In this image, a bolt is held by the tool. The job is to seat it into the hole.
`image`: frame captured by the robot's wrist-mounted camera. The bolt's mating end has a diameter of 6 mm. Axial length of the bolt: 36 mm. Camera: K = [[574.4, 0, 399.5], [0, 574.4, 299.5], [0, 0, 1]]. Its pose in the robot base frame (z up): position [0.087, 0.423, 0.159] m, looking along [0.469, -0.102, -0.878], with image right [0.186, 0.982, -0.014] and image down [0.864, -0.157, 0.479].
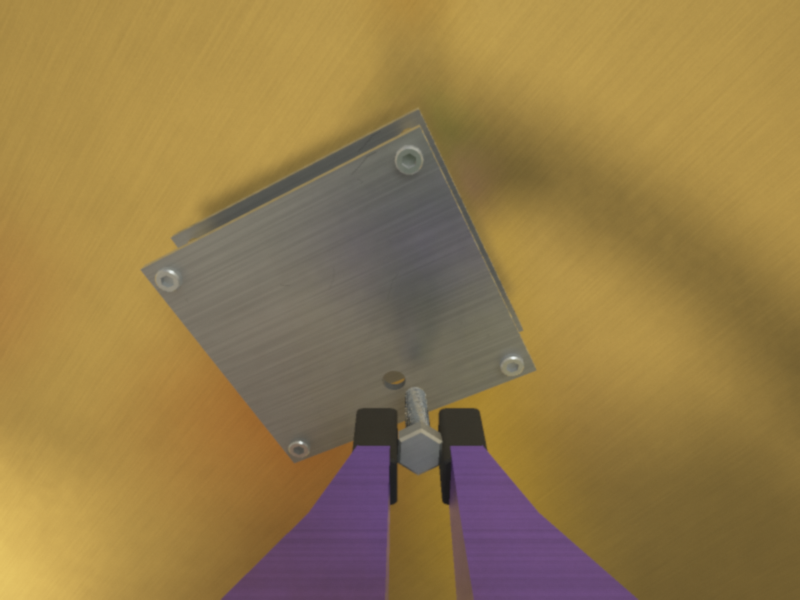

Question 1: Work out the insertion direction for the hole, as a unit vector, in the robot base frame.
[0.00, 0.00, -1.00]

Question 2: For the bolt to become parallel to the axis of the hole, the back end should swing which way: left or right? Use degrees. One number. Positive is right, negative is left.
-0.7

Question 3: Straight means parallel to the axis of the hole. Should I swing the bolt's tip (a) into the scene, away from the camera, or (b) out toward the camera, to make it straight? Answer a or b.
b

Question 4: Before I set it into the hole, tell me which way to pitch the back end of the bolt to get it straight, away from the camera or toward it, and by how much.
Away from the camera by 18.8°

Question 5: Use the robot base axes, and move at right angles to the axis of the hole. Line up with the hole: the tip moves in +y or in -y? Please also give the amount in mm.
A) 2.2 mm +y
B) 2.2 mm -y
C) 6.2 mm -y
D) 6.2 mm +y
C

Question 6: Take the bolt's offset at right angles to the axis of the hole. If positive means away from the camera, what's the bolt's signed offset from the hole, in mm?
-1.1 mm

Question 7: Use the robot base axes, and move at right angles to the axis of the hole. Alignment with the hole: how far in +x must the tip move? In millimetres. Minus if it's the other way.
-0.1

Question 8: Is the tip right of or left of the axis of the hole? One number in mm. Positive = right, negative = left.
+6.1

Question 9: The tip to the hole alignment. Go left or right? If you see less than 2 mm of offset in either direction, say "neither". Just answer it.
left

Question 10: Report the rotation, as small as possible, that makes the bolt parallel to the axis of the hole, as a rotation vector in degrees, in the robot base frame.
[4, 18, 0]

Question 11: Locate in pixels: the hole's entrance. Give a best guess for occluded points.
(394, 380)

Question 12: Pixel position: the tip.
(415, 396)

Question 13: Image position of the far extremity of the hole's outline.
(393, 389)

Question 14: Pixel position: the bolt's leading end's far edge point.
(415, 406)

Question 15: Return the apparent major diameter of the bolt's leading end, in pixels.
21 px

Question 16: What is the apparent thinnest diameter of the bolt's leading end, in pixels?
20 px

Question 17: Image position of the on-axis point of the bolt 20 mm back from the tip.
(417, 424)

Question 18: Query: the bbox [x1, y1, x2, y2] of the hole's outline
[382, 370, 405, 389]

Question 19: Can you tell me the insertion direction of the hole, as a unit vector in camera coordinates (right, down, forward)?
[0.01, -0.48, 0.88]

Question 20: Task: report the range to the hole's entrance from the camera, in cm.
16.8 cm

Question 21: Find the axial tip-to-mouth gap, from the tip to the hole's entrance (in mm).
8.8 mm

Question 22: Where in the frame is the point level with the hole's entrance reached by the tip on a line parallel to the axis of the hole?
(415, 377)

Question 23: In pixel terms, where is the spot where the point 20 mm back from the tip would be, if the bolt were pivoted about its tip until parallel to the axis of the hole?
(416, 448)
